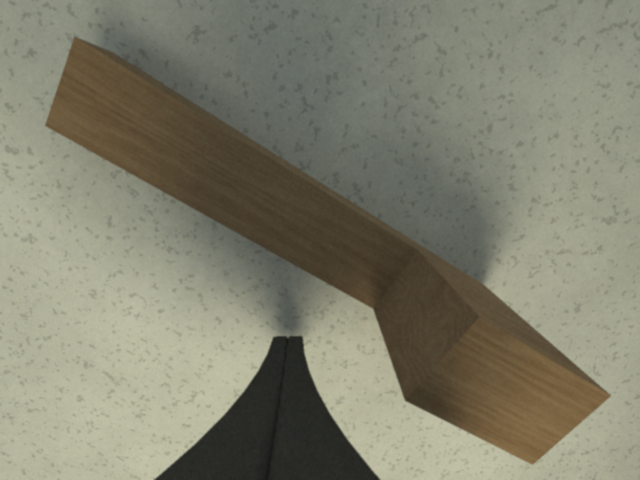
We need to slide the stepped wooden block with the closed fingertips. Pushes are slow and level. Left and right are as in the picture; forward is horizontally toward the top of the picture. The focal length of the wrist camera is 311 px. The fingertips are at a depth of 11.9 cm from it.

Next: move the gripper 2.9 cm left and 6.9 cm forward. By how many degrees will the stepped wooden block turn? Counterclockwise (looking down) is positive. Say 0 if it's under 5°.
-11
